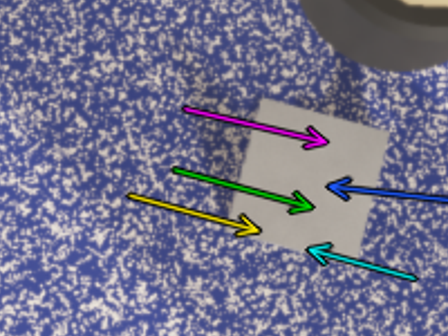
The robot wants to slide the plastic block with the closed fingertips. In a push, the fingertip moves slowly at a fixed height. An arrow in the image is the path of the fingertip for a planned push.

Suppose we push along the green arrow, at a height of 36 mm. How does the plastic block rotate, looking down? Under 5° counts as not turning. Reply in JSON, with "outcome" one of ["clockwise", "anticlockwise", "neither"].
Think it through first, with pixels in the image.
The push goes from [174, 169] to [310, 207].
In the image, it goes mostly right.
The center of mass is at [303, 184].
The push's line passes below the center of mass.
Pushing right, below the center of mass, turns it counterclockwise.
Answer: {"outcome": "anticlockwise"}
